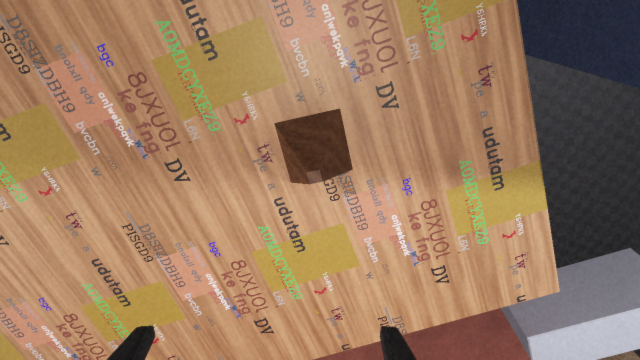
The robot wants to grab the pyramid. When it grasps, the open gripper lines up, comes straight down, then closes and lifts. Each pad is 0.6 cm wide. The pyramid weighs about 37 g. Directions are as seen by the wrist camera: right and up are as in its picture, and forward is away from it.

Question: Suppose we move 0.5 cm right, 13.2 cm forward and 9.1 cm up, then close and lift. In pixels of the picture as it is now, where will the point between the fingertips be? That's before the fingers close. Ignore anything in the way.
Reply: [299, 133]

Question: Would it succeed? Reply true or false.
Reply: false

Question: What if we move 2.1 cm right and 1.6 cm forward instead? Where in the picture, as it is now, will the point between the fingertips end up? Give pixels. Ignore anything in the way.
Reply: [321, 316]

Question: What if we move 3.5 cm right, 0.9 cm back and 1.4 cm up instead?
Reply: [362, 302]

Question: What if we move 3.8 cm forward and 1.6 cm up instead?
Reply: [278, 266]

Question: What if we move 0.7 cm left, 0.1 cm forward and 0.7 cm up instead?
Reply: [251, 310]

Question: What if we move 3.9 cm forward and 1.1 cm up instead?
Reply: [278, 278]
